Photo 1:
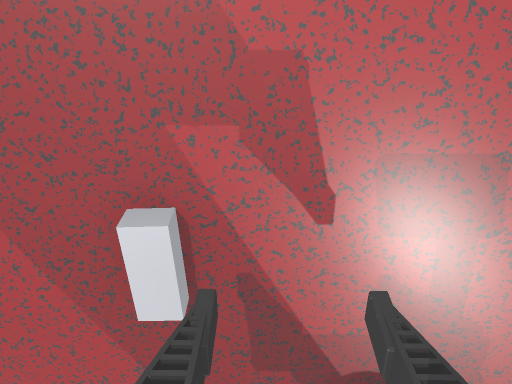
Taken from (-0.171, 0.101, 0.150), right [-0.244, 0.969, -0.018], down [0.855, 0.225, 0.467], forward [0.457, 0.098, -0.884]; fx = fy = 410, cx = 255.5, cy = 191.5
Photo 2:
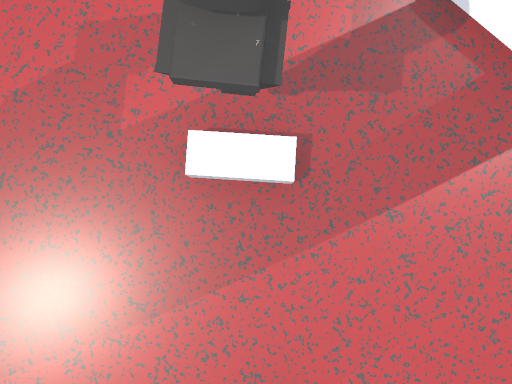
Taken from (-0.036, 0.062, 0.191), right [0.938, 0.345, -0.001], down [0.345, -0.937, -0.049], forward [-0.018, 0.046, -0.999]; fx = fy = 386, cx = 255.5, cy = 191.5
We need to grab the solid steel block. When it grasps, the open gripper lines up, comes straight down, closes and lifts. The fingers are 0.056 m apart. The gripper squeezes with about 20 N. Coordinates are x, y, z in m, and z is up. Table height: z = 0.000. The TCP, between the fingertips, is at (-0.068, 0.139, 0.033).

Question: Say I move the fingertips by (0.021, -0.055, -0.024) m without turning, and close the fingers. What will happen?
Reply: It's held firmly, and lifts cleanly.

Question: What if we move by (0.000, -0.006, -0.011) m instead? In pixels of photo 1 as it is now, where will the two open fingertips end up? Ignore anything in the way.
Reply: (205, 280) and (345, 281)

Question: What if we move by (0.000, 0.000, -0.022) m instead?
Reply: (222, 266) and (354, 267)
